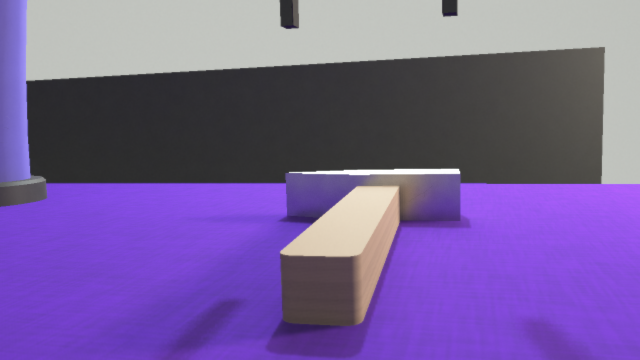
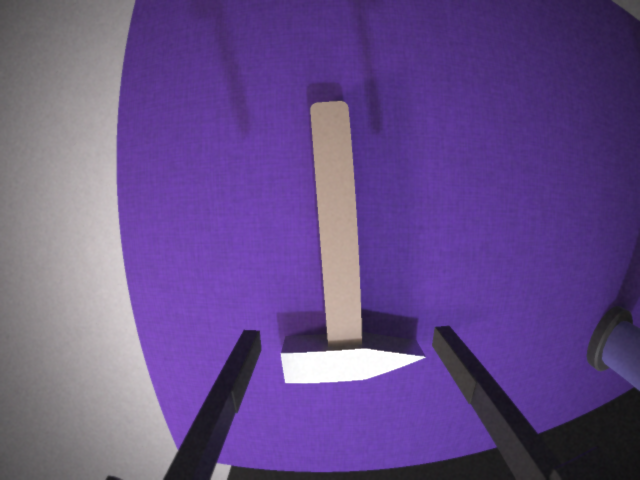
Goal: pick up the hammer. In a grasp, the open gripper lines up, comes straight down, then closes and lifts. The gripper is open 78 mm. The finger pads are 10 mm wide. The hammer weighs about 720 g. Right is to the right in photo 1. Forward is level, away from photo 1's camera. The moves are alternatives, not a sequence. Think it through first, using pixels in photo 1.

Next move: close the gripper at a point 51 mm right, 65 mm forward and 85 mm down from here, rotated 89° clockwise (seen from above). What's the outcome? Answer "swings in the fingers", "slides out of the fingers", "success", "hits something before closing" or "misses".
Open fingertips: [436, 173] and [441, 163]
Their height above the table: 32 mm
Way in: clear.
Between the pads: nothing. They close 2 mm short of it.
Answer: misses

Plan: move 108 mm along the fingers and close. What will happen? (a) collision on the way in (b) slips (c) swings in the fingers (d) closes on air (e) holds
Open fingertips: [302, 221] and [443, 224]
Their height above the table: 9 mm
Way in: clear.
The fingers overlap it by 14 mm from their tips.
Width at the pads: 27 mm
Once gripped, the pads press on it about 5° from head-on.
Weight: about 720 g
Center of mass: [385, 196], 62 mm horizontally from the middle of where it's gripped
That's more twist than the pads can resist.
Answer: c
